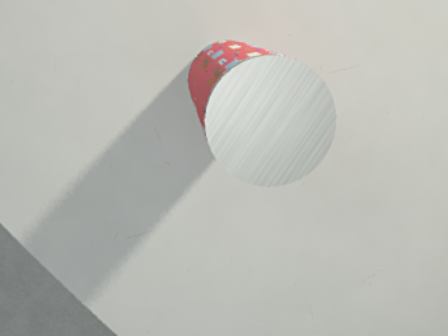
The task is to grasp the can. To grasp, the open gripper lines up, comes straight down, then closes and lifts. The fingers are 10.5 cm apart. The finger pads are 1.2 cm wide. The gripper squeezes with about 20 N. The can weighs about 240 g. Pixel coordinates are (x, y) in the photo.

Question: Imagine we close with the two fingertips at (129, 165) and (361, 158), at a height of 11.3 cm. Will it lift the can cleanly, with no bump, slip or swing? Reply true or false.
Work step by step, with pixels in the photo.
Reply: Way in: clear.
The fingers overlap it by 2.1 cm from their tips.
They meet a corner or a slope.
That's too steep for friction to hold.
Answer: false
